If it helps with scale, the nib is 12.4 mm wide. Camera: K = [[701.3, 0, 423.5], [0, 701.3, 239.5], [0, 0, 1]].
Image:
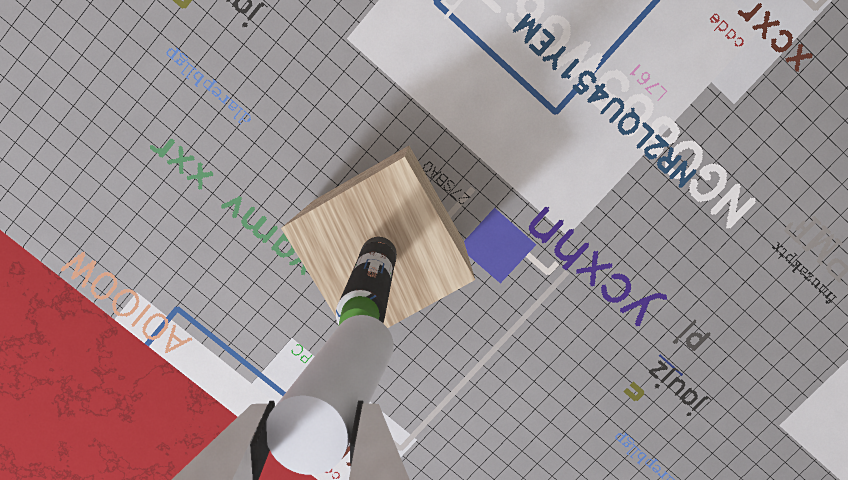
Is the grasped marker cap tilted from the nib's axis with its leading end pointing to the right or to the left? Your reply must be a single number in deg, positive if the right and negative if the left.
7

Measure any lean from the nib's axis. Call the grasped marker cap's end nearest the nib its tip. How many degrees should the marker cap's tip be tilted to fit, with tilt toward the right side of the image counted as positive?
-7°

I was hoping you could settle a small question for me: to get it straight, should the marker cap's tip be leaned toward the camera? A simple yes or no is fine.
No

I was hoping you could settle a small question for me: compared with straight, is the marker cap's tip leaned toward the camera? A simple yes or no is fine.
Yes

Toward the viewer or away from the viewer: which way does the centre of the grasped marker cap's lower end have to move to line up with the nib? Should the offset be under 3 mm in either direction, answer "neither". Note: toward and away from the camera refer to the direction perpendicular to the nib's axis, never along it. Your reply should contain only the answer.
neither
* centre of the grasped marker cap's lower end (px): (363,344)
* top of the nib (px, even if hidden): (354,334)
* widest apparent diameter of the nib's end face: 13 px
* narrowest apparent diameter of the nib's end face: 12 px
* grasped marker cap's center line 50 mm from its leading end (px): (313,424)
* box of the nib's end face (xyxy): [348, 328, 360, 340]
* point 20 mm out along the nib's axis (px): (346,358)
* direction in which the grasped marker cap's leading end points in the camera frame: [0.13, -0.19, 0.97]
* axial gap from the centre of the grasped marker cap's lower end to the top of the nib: 12.8 mm
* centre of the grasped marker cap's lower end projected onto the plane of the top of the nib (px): (367,329)
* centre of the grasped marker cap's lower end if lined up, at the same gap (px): (349,349)
